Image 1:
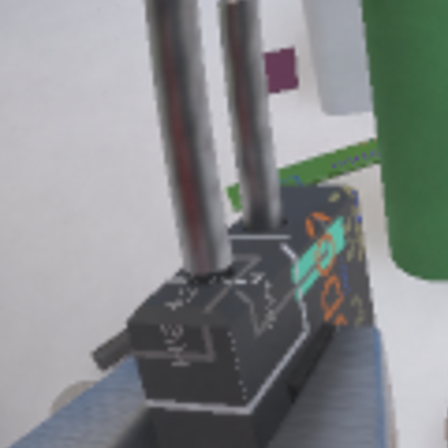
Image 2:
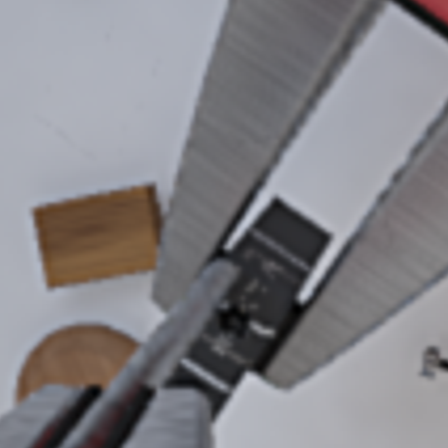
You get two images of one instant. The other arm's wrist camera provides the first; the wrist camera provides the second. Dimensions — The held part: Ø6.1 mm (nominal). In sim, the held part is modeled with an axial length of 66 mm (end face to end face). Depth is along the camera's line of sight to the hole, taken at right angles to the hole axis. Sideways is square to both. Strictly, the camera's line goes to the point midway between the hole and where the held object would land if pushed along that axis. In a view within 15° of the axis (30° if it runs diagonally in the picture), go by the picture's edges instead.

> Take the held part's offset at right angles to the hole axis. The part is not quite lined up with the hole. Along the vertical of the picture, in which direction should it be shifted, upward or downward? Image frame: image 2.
Downward

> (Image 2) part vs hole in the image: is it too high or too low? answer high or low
high

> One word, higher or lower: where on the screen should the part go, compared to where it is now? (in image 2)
lower
